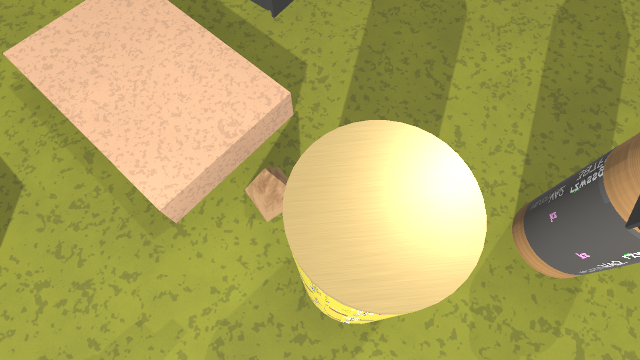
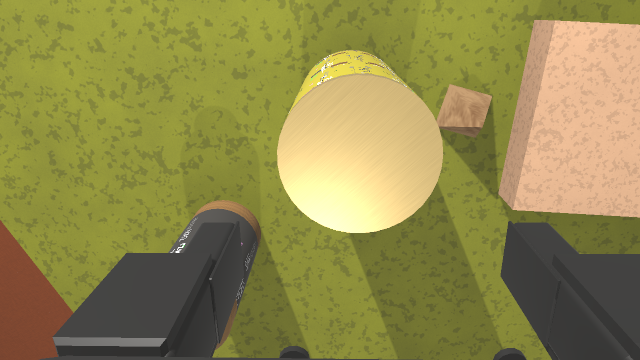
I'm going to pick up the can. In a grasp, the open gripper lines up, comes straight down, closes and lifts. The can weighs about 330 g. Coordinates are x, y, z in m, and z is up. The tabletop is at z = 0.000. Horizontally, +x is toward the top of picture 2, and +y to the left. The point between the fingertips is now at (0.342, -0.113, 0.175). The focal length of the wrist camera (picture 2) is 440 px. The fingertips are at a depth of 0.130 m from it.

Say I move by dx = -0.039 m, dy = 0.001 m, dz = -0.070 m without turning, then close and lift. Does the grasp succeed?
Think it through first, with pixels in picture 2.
Open fingertips: (274, 247) and (437, 248)
Their height above the table: 0.105 m
Way in: clear.
Between the pads: nothing. They close 0.007 m to the side of it.
Answer: No.

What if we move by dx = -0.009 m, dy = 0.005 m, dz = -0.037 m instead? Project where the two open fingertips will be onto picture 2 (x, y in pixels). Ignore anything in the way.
(248, 221) and (451, 221)

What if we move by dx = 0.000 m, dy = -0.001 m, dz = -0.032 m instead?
(260, 204) and (473, 204)
